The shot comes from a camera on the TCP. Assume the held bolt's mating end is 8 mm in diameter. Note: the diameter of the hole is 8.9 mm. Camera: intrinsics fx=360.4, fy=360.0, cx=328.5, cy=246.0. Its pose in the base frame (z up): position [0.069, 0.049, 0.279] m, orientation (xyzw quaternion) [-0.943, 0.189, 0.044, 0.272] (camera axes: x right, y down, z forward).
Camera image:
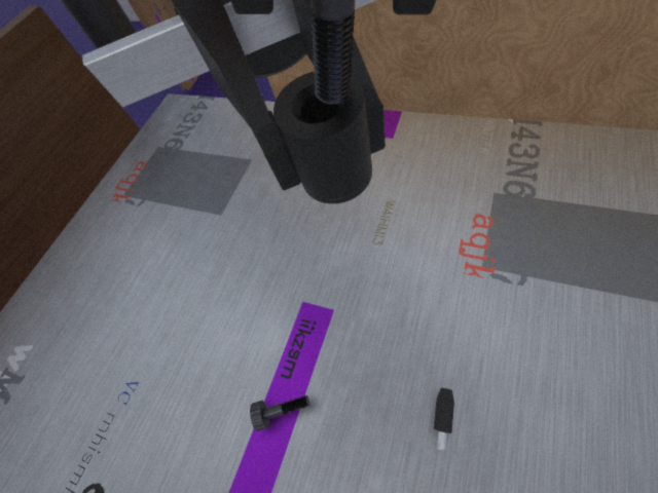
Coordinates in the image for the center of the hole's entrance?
(317, 102)

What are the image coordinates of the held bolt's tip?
(332, 92)

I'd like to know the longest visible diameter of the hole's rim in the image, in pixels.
40 px

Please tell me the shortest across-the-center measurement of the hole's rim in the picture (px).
28 px

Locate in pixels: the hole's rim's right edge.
(337, 97)

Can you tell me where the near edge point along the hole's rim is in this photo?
(320, 116)

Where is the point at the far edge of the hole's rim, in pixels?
(314, 89)

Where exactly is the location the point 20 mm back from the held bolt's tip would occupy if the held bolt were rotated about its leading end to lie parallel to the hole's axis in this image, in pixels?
(313, 0)

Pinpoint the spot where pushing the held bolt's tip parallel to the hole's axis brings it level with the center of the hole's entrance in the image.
(333, 95)

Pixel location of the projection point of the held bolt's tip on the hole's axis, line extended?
(317, 99)

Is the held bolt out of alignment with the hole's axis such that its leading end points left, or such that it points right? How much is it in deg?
left, 9°

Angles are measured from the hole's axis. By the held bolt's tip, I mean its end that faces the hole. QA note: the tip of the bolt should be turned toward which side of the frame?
Right

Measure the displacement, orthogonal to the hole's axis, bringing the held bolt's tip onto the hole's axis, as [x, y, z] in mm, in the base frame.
[-3.8, -0.3, -0.1]

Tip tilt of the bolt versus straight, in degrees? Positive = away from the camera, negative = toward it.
+4°

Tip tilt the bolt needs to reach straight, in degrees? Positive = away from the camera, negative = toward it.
-4°

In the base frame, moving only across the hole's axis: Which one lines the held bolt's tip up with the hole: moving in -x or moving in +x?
-x

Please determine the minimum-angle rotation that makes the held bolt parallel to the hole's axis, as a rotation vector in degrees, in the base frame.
[-6, -8, -1]

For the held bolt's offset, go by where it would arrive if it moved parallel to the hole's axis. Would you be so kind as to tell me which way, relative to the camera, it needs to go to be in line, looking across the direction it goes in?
Toward the camera

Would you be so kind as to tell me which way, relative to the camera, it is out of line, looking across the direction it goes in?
Away from the camera

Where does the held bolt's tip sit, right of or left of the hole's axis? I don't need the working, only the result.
right

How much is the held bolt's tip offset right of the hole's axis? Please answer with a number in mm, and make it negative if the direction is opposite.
3.7

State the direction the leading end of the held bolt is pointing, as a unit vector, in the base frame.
[-0.13, 0.18, -0.97]
